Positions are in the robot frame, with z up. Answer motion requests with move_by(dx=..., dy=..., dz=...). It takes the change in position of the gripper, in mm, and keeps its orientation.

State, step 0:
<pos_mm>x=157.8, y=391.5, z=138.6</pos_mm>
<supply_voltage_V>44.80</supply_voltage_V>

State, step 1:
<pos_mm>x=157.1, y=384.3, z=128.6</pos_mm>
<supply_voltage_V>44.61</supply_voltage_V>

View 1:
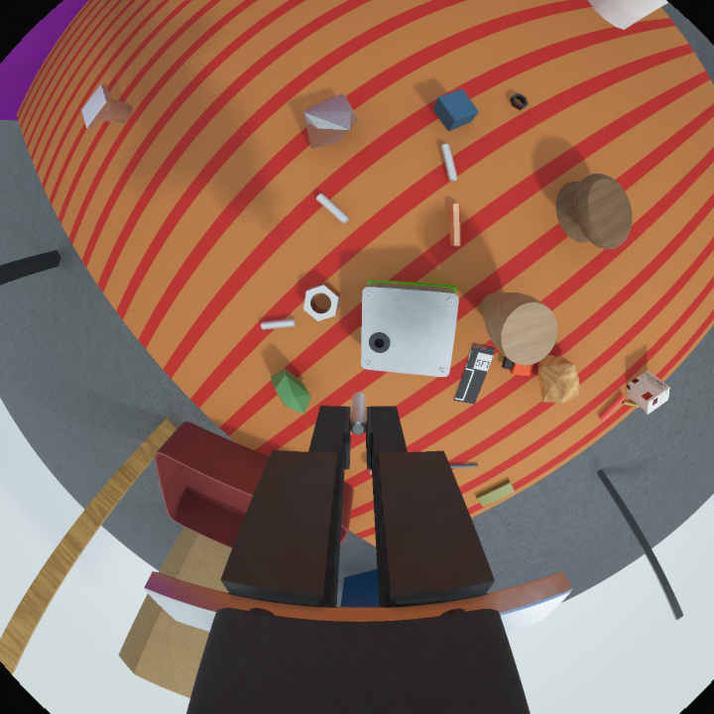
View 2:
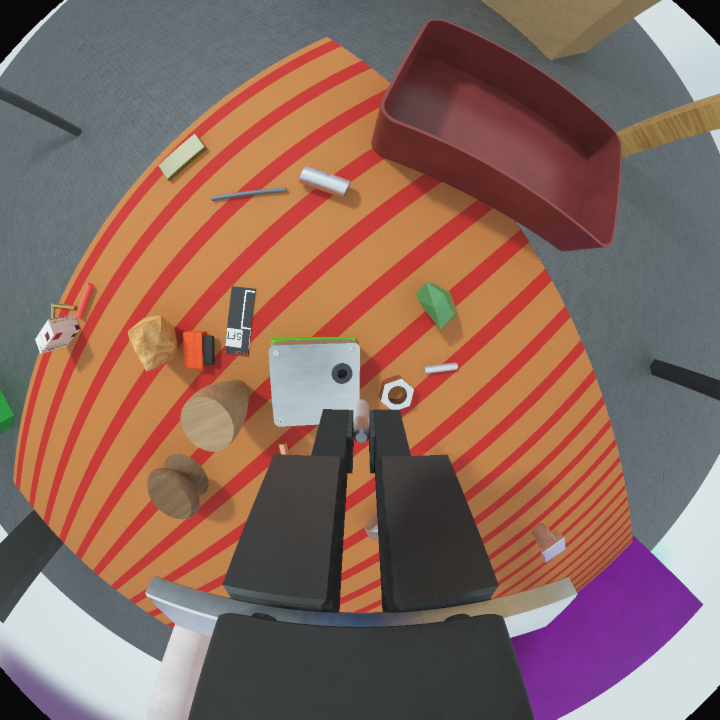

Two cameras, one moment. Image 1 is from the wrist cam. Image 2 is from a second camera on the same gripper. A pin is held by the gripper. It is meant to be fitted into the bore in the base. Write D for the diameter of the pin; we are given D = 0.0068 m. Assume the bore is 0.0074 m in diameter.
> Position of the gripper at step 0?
x=157.8, y=391.5, z=138.6
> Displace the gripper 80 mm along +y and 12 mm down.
move_by(dx=0.0, dy=80.0, dz=-12.0)
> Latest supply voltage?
44.61 V
